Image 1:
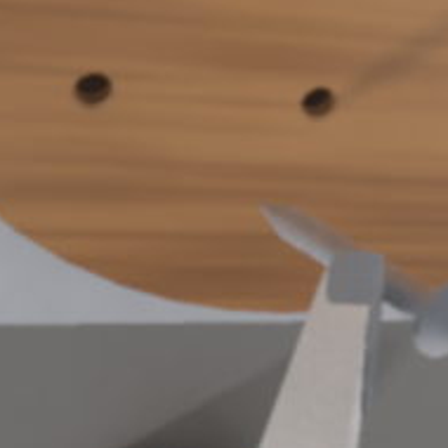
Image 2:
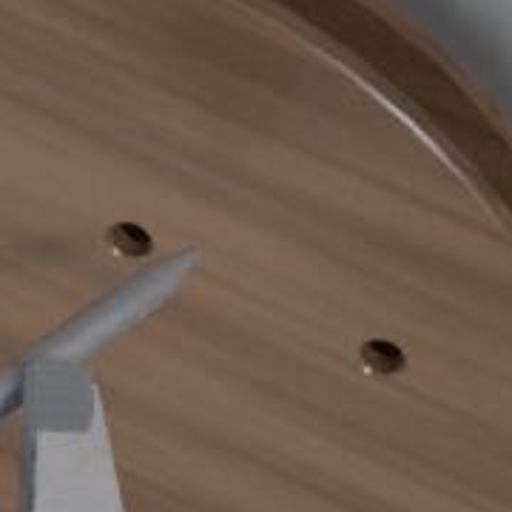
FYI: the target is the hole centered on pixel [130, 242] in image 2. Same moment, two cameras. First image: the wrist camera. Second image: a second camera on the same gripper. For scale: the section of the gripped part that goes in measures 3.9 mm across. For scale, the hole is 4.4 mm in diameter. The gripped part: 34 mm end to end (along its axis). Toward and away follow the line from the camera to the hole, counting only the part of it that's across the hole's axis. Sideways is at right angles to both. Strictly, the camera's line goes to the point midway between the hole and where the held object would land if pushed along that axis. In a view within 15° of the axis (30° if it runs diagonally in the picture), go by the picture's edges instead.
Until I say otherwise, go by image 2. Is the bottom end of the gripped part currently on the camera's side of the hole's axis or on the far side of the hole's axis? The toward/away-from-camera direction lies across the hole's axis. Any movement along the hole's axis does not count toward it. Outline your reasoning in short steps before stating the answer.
Image 2: tip at [200, 248], hole at [130, 242]
Image 1: tip at [260, 205], hole at [319, 104]
Let g be the gap along the axis, d the offset away from image 2's camera, and s the offset to the right in image 2
s ≈ 6.5 mm
In image 2 it looks -2.8 mm out along the axis: 0.66 g + 0.75 d - 0.02 s = -2.8
In image 1 it looks 8.0 mm out along the axis: 0.54 g - 0.66 d - 0.53 s = 8.0
Solving: g = 8.1 mm, d = -10.7 mm
So: camera's side

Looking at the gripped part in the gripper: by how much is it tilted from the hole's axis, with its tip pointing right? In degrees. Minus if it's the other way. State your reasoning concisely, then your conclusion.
Tip at [200, 248]
20 mm back along its center line: [52, 356]
If it were straight, that would be at [134, 383]
The difference has a component of 85.7 px left
At about 11.36 px/mm, that's 85.7 / 11.36 = 7.5 mm
Its tail end leans asin(7.5 / 20) = 22° that way, so its tip points right
So: +22

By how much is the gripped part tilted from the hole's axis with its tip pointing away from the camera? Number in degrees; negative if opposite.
-12

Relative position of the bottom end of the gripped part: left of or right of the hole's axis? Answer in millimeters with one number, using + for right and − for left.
+6.5
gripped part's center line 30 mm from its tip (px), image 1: [423, 305]
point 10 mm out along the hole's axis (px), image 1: [338, 143]
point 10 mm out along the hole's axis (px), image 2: [97, 301]
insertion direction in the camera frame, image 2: [0.33, -0.46, 0.82]
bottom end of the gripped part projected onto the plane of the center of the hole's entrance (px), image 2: [223, 201]
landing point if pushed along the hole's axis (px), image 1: [248, 170]
